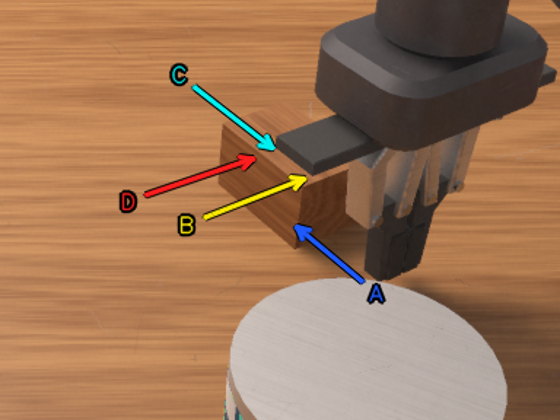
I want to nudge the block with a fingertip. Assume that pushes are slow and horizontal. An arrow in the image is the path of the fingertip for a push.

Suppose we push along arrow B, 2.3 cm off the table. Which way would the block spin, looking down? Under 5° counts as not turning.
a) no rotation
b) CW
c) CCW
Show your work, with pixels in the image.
The push goes from (205, 217) to (303, 178).
In the image, it goes mostly right.
The center of mass is at (290, 172). Projected to the push's height, it's at (291, 161).
The push's line passes below the center of mass.
Pushing right, below the center of mass, turns it counterclockwise.
Answer: c
